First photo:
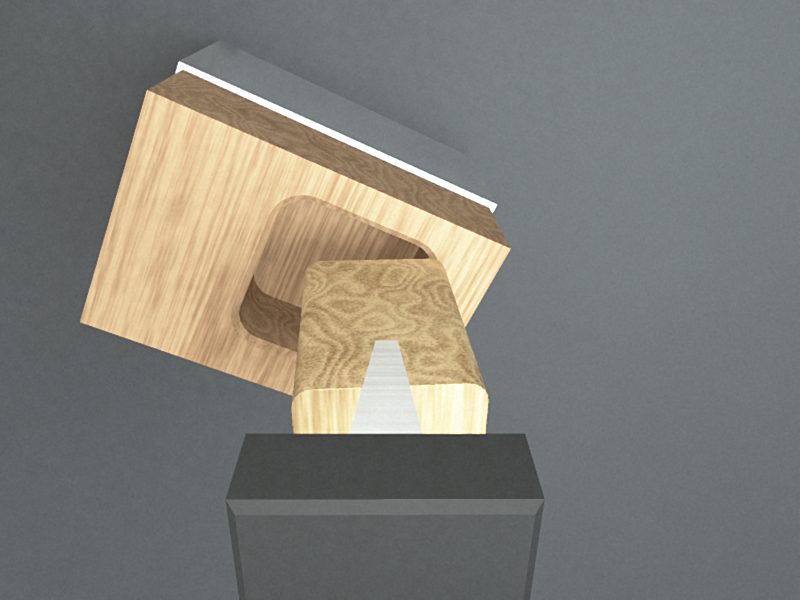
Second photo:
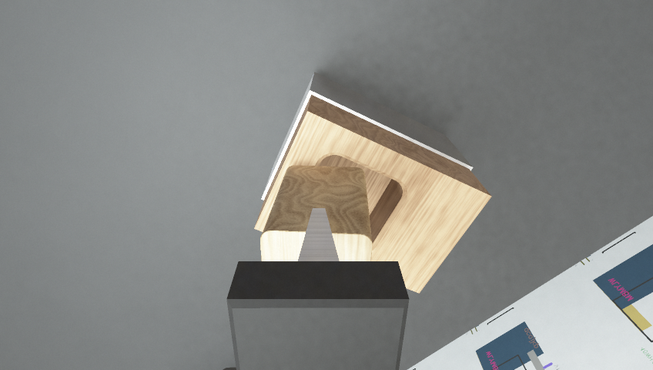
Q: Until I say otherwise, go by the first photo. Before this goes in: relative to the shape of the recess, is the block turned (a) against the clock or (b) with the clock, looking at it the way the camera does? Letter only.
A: a
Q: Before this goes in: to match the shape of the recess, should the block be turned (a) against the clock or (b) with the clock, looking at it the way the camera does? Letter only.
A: b
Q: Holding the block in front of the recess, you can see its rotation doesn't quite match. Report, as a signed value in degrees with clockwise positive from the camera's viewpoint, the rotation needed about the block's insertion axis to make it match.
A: +24 degrees
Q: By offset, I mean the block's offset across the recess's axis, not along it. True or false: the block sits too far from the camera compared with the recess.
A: True
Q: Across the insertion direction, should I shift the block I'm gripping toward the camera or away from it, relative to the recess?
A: I should shift it toward the camera.
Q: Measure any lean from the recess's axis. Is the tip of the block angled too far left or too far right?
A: Too far left
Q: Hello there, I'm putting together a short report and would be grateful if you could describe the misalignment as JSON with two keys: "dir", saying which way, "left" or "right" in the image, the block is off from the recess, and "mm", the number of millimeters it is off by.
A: {"dir": "right", "mm": 12}
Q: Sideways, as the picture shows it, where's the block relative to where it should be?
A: Too far right
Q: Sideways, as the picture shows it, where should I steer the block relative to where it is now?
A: Further left
